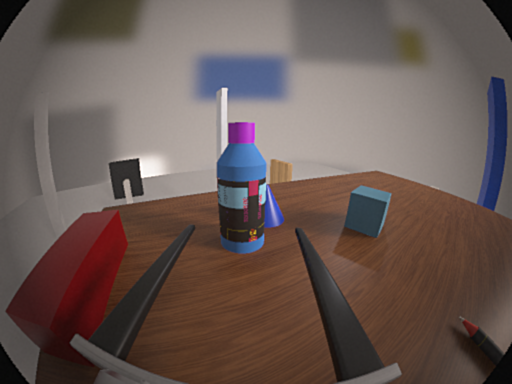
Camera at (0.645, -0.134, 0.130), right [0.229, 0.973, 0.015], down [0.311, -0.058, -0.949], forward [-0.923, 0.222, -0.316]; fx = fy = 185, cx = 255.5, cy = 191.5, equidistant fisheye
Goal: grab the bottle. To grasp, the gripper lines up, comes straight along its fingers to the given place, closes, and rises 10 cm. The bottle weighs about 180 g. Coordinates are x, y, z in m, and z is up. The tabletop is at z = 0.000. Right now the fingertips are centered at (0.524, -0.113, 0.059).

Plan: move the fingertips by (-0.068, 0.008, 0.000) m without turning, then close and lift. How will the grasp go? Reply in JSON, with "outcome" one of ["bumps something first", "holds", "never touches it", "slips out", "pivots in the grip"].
{"outcome": "holds"}
